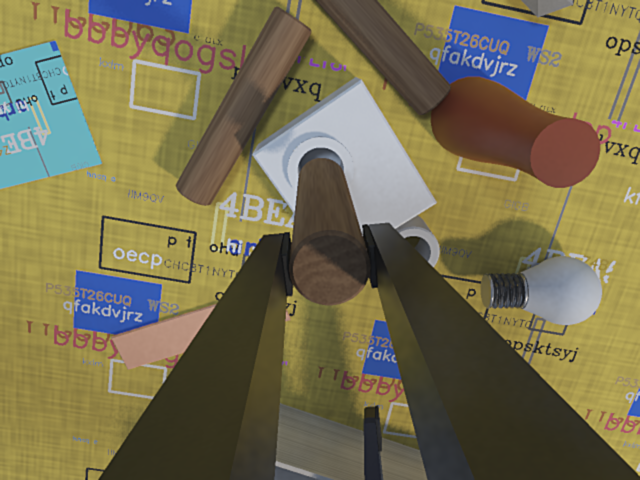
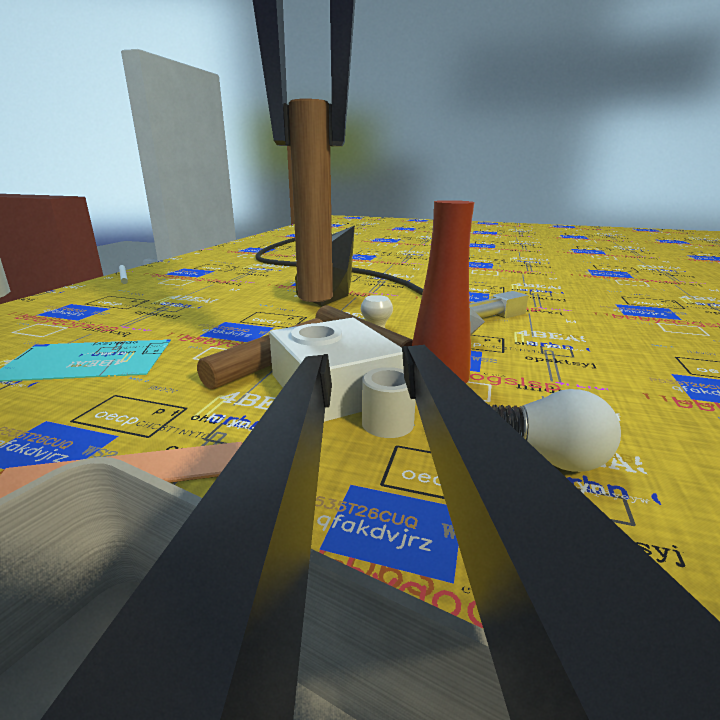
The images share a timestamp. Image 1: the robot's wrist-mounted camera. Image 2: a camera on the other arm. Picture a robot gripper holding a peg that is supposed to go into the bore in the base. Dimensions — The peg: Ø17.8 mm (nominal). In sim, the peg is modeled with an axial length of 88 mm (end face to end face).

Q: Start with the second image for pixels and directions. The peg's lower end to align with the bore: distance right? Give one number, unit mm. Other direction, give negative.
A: 0

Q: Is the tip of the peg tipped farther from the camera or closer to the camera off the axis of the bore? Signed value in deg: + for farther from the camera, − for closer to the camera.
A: 0

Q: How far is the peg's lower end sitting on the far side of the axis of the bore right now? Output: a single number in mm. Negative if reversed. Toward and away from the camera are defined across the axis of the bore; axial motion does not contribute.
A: 0

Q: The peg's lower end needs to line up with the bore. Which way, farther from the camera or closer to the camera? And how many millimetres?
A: 0 mm
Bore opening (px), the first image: (320, 170)
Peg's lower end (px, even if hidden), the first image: (321, 181)
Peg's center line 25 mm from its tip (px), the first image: (323, 197)
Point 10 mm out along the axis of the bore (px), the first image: (321, 175)
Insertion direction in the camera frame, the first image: [-0.02, -0.33, 0.94]
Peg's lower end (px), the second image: (315, 297)
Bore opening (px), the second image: (316, 331)
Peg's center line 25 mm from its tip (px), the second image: (313, 248)
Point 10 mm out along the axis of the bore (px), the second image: (316, 313)
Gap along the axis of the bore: 19 mm
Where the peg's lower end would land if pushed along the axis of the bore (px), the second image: (316, 331)
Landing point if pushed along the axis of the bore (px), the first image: (320, 170)
